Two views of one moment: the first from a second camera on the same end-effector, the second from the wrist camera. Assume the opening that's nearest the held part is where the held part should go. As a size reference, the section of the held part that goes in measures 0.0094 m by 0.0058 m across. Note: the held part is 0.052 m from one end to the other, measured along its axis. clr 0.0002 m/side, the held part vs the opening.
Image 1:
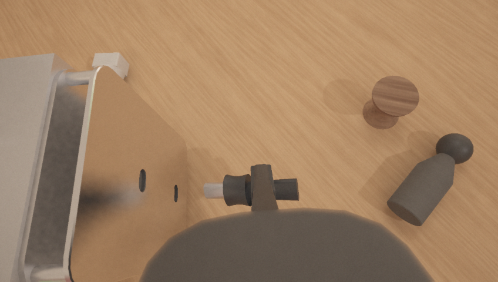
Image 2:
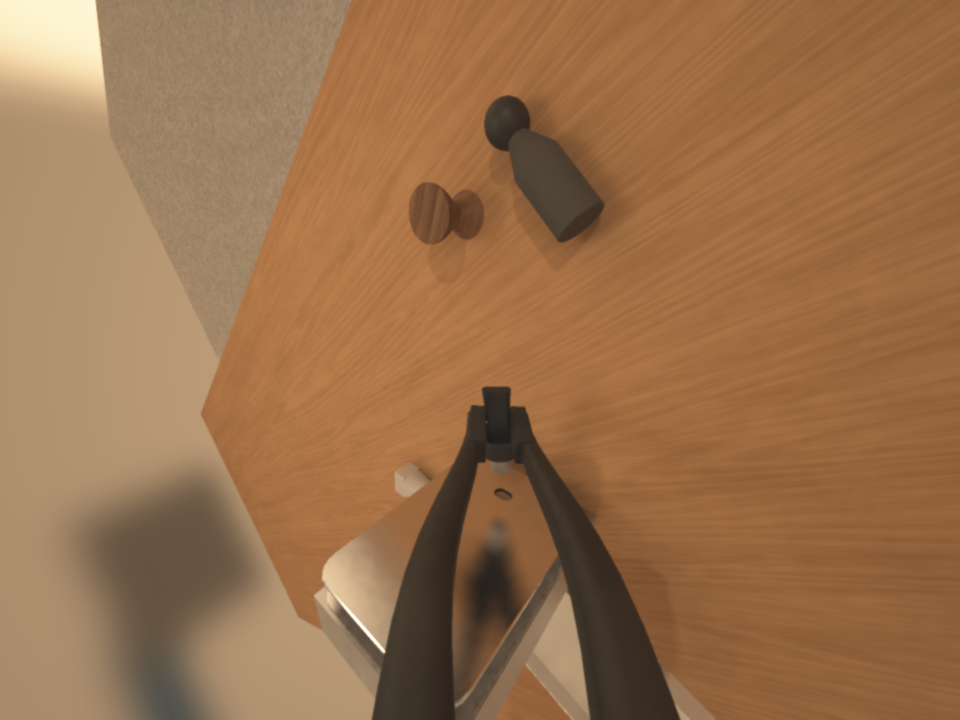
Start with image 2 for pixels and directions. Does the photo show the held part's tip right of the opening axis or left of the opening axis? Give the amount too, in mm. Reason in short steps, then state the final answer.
Tip at (500, 468), opening at (503, 494)
Gap along the axis ≈ 18.9 mm
Pushed straight in, it lands at (499, 497)
Its miss has a component of 3.3 px left
Scale that way ≈ 1.9 px/mm
Offset = 3.3 / 1.9 = 1.7 mm
=> 1.7 mm left
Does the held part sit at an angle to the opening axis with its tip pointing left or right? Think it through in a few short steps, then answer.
Tip at (500, 468)
50 mm back along its center line: (496, 393)
If it were straight, that would be at (504, 378)
The difference has a component of 6.9 px left
At about 2.31 px/mm, that's 6.9 / 2.31 = 3.0 mm
Its rear end leans asin(3.0 / 50) = 3° that way, so its tip points right
=> Right
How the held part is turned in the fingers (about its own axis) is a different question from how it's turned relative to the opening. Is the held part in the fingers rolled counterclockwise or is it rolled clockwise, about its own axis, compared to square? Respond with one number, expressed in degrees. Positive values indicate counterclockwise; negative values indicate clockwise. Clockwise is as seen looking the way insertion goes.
-4
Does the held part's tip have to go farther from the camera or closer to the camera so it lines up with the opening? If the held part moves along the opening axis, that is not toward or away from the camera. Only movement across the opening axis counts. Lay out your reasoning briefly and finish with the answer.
Image 2: tip at (500, 468), opening at (503, 494)
Image 1: tip at (206, 190), opening at (176, 193)
Let g be the gap along the axis, d the offset away from image 2's camera, and s the offset to the right in image 2
s ≈ -1.7 mm
In image 2 it looks 12.0 mm out along the axis: 0.73 g + 0.68 d = 12.0
In image 1 it looks 16.8 mm out along the axis: 0.94 g + 0.3 d + 0.14 s = 16.8
Solving: g = 19.0 mm, d = -2.8 mm
=> Farther
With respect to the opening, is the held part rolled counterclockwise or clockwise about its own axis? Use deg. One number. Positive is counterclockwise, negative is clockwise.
32
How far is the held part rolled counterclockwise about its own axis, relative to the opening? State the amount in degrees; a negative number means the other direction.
32
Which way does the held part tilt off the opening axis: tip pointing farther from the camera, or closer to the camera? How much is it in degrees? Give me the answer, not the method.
14° farther
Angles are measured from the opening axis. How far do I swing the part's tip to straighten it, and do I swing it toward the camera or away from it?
14°, toward the camera
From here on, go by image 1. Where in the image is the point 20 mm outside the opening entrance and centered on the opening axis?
(209, 191)
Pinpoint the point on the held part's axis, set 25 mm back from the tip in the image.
(247, 190)
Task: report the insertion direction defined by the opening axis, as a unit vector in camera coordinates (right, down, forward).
[-0.99, 0.08, 0.09]
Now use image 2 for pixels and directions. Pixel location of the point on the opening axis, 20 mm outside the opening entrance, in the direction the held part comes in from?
(504, 463)
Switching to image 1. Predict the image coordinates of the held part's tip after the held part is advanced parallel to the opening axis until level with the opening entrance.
(174, 192)
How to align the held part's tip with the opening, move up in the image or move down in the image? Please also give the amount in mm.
0.5 mm down
